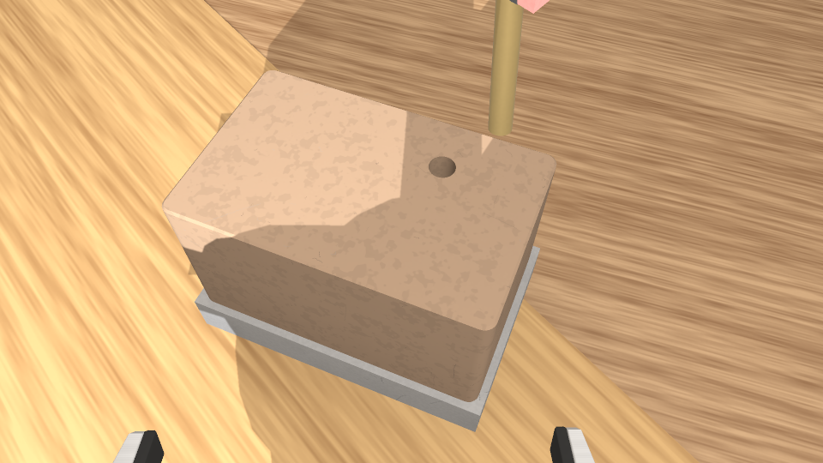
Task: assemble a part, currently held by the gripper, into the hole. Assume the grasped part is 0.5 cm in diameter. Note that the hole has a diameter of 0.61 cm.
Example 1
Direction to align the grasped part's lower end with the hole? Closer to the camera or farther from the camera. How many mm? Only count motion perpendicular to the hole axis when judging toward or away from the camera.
Closer, 2.6 mm

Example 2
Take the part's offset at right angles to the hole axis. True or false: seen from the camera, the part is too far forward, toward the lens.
False

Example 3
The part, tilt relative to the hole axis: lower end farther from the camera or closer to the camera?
Closer

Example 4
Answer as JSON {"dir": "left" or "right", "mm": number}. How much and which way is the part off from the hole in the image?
{"dir": "right", "mm": 11.4}
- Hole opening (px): (442, 167)
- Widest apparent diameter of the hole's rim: 28 px
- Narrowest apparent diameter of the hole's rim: 21 px
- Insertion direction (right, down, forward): [-0.02, 0.56, 0.83]
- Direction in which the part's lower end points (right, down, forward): [0.03, 0.67, 0.74]
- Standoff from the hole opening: 11.7 mm
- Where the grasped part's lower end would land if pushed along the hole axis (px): (494, 164)
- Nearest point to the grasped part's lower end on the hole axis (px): (444, 131)
